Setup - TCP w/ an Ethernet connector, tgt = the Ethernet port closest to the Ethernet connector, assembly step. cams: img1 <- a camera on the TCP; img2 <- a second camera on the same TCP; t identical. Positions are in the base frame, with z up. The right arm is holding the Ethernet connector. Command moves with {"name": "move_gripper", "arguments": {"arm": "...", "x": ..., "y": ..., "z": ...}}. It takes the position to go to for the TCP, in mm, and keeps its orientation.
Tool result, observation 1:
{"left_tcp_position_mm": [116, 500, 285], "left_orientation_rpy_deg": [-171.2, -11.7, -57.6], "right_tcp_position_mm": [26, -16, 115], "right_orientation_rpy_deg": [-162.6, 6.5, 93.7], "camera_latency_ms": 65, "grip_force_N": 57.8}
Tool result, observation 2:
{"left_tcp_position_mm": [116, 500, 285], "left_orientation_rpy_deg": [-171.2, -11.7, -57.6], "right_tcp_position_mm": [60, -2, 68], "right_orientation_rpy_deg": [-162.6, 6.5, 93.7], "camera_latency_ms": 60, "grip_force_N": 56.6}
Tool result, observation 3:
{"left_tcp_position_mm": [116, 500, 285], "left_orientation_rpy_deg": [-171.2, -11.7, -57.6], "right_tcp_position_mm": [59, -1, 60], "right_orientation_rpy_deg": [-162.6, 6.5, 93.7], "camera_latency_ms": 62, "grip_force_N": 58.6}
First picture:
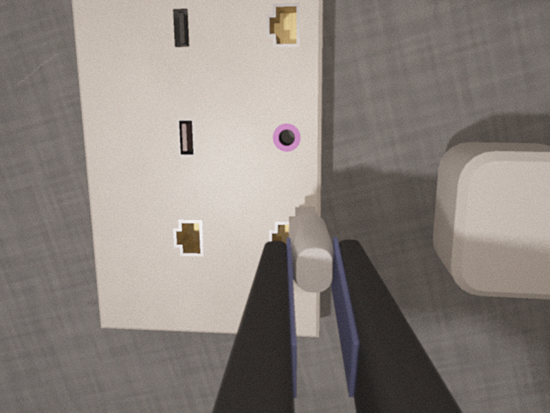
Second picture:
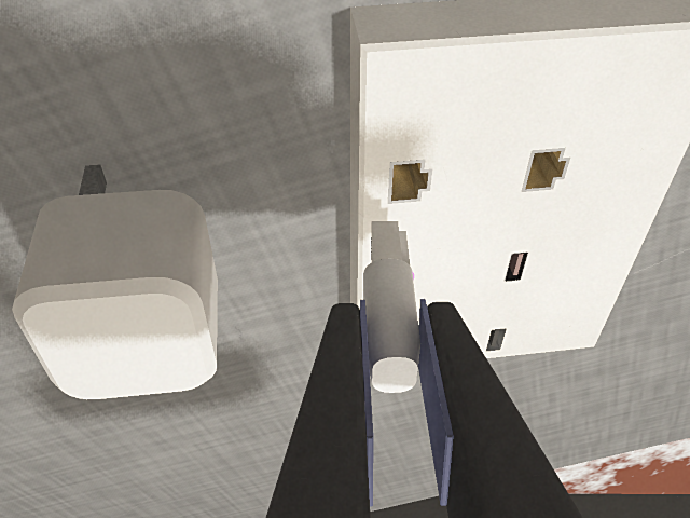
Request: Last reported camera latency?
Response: 62 ms
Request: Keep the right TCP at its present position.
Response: {"name": "move_gripper", "arguments": {"arm": "right", "x": 59, "y": -1, "z": 60}}
